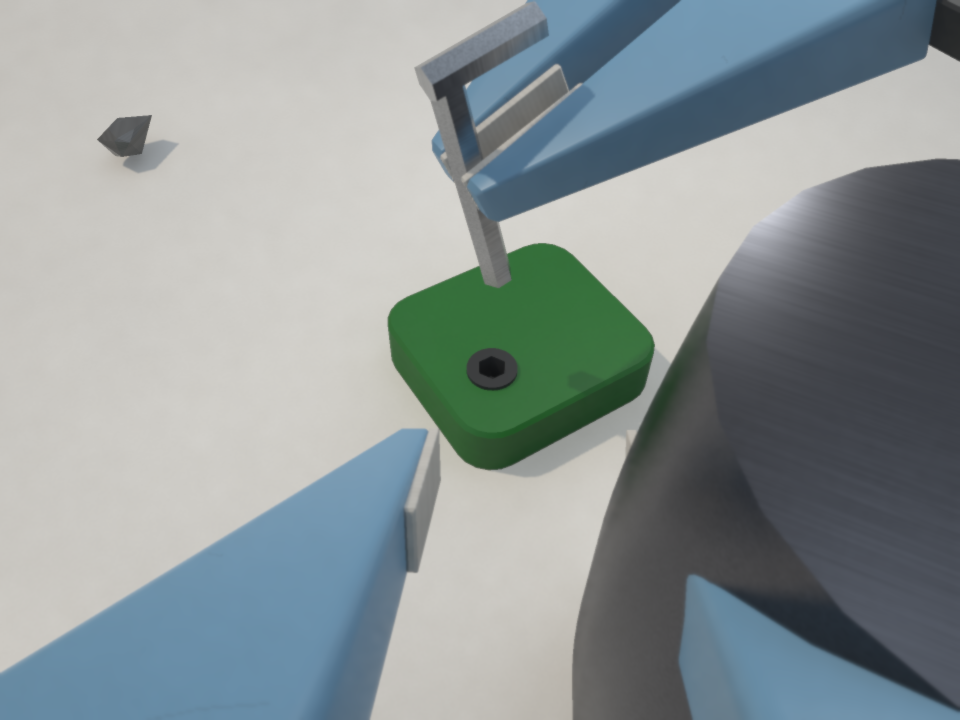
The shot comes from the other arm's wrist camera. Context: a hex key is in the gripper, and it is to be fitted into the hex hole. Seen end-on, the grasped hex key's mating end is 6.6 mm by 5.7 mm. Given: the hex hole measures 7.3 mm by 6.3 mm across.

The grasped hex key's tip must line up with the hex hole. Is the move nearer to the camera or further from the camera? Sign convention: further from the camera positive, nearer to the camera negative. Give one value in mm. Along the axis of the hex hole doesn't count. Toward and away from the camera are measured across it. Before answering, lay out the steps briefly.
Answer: Lower end at (497, 277), hex hole at (492, 367)
Gap along the axis ≈ 29.6 mm
Pushed straight in, it lands at (495, 365)
Its miss has a component of 2.4 px further from the camera
Scale that way ≈ 3.2 px/mm
Offset = 2.4 / 3.2 = 0.7 mm
Answer: -0.7
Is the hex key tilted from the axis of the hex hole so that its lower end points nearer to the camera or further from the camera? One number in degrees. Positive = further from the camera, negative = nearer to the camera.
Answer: 8
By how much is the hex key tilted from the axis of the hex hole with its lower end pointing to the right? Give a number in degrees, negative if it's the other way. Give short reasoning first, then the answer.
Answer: Lower end at (497, 277)
50 mm back along its center line: (447, 91)
If it were straight, that would be at (505, 62)
The difference has a component of 56.3 px to the left
At about 6.03 px/mm, that's 56.3 / 6.03 = 9.3 mm
Its tail end leans asin(9.3 / 50) = 11° that way, so its lower end points to the right
Answer: 11
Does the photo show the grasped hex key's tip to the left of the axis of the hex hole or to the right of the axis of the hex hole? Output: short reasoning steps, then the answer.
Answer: Lower end at (497, 277), hex hole at (492, 367)
Gap along the axis ≈ 29.6 mm
Pushed straight in, it lands at (495, 365)
Its miss has a component of 2.9 px to the right
Scale that way ≈ 4.14 px/mm
Offset = 2.9 / 4.14 = 0.7 mm
Answer: Right
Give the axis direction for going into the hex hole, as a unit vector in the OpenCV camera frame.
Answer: [-0.01, 0.64, 0.77]
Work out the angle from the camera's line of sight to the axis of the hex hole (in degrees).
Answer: 39
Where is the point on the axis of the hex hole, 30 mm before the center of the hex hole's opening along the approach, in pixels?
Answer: (494, 278)
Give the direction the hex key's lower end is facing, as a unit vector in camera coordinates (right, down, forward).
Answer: [0.18, 0.53, 0.83]
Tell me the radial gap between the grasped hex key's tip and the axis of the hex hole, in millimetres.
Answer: 1.0
